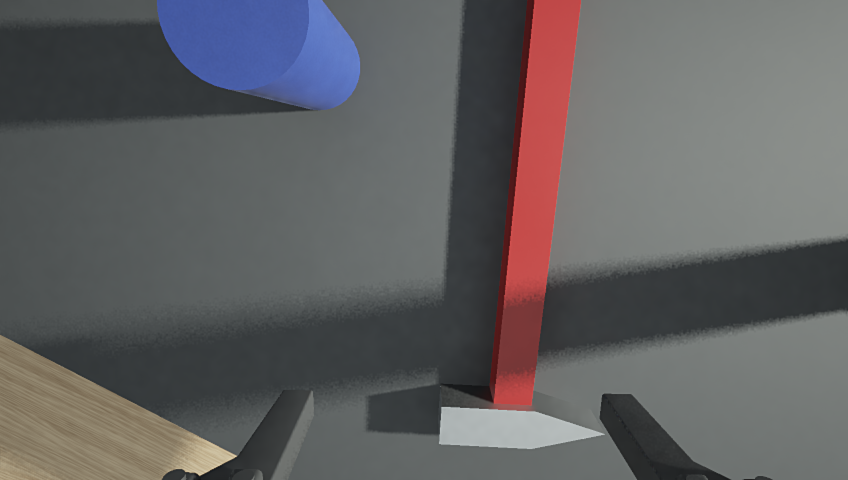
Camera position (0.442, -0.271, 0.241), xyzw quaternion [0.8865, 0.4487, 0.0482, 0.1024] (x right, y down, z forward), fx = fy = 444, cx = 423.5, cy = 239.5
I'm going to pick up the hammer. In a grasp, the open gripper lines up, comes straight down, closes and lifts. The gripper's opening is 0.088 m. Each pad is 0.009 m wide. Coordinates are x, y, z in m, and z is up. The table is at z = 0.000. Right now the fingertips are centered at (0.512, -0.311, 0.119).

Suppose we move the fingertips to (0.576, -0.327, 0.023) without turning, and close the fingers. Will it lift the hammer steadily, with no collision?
No
